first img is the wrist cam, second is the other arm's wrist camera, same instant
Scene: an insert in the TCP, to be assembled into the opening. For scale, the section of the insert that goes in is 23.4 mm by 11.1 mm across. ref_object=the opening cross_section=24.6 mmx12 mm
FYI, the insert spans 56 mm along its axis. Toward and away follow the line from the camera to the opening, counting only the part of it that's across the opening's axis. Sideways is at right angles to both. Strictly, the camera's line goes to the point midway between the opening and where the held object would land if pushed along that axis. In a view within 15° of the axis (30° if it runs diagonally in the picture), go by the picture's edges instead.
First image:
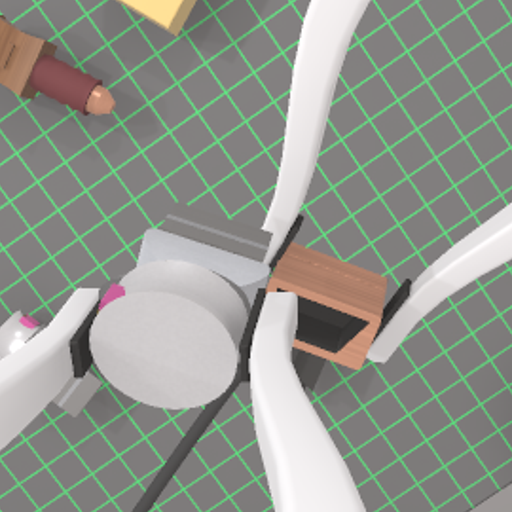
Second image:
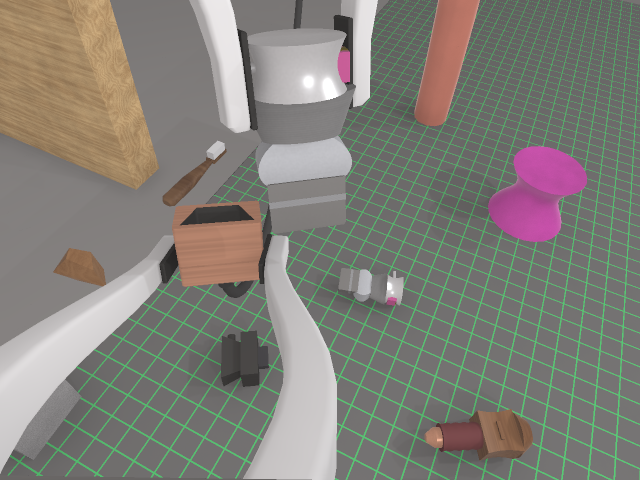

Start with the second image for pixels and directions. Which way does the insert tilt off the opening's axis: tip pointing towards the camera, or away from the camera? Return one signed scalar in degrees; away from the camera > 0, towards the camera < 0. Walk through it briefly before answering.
If it were straight, the insert would be seen about 61° from end-on
It's seen about 59° from end-on
Its tail end leans 61 - 59 = 2° towards the camera, so its tip points away from the camera
Answer: 2
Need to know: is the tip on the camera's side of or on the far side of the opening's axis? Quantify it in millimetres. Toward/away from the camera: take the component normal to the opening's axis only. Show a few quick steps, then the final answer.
The second image: tip at (306, 220), opening at (217, 214)
The first image: tip at (219, 237), opening at (316, 324)
Let g be the gap along the axis, d the offset away from the second image's camera, and s the offset to the right in the second image
s ≈ 29.3 mm
In the second image it looks -5.0 mm out along the axis: 0.88 g + 0.46 d - 0.05 s = -5.0
In the first image it looks -13.1 mm out along the axis: 0.49 g + 0.87 d - 0.09 s = -13.1
Solving: g = 3.2 mm, d = -13.8 mm
Answer: Camera's side, 13.8 mm
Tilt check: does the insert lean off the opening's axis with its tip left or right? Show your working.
Tip at (306, 220)
50 mm back along its center line: (296, 59)
If it were straight, that would be at (305, 57)
The difference has a component of 9.8 px left
At about 3.74 px/mm, that's 9.8 / 3.74 = 2.6 mm
Its tail end leans asin(2.6 / 50) = 3° that way, so its tip points right
Answer: Right
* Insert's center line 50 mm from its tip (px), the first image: (170, 337)
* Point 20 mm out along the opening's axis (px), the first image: (303, 365)
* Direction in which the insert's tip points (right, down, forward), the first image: [0.05, -0.43, 0.90]
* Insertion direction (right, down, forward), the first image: [0.11, -0.43, 0.90]
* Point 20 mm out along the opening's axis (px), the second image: (211, 159)
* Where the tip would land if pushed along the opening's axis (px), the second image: (306, 228)
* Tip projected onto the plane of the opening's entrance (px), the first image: (223, 232)
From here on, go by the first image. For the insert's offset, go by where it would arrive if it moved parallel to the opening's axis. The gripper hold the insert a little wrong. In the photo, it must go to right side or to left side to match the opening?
Right side
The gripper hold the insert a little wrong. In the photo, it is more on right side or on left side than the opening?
Left side
